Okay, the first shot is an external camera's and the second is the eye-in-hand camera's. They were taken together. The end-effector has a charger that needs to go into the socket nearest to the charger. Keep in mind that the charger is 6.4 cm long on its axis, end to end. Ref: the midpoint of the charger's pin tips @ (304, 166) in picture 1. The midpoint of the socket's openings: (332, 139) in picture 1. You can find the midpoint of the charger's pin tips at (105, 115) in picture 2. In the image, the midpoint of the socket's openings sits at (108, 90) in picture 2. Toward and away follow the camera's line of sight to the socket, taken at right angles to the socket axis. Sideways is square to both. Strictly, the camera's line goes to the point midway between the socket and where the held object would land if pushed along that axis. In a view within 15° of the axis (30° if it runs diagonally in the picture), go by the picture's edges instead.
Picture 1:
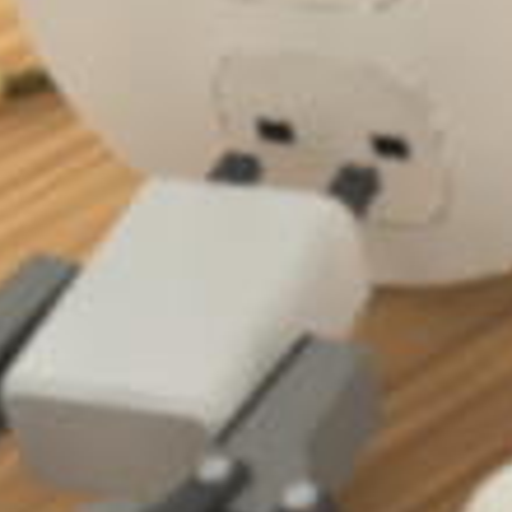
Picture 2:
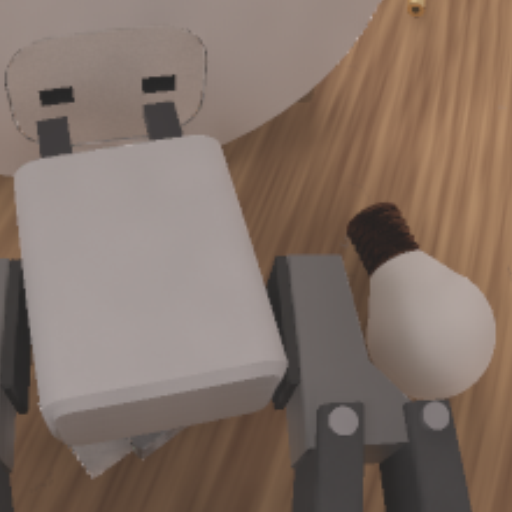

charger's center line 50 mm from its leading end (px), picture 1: (161, 383)
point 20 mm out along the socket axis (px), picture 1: (275, 219)
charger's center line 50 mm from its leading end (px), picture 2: (150, 334)
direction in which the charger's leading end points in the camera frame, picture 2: [-0.21, -0.88, 0.43]
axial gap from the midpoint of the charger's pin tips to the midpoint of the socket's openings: 8 mm
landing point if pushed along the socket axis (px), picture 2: (101, 89)
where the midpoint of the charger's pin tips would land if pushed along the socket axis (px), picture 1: (325, 137)
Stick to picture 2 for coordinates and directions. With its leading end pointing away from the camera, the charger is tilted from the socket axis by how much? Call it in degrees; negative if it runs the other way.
0
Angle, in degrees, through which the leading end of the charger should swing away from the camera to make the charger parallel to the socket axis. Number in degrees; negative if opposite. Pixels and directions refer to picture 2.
0
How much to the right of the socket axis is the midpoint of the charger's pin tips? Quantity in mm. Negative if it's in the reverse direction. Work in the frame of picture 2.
-1
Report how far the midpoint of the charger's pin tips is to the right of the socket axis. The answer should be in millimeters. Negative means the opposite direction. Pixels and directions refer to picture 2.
-1
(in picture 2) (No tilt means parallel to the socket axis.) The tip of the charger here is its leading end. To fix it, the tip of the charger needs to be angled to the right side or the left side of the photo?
It needs to be angled to the right side.
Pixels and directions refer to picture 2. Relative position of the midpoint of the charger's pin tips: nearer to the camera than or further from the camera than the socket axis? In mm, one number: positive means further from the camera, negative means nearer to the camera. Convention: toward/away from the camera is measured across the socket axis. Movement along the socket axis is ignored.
0
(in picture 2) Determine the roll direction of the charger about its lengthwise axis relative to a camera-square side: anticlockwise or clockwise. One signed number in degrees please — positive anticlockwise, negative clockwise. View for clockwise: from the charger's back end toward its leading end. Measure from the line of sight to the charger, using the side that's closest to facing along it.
-5
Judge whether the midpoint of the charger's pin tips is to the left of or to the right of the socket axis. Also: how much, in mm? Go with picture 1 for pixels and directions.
left, 1 mm
